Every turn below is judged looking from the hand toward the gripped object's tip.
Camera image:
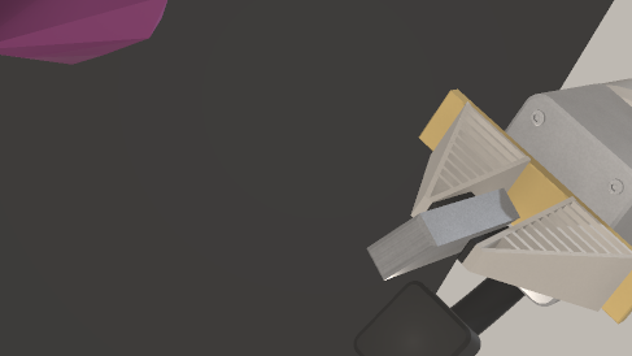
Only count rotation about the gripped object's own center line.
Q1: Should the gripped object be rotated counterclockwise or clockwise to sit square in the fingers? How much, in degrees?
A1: Clockwise, 19.7°
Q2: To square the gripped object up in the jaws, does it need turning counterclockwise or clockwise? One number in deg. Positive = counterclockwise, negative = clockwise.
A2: -19.7
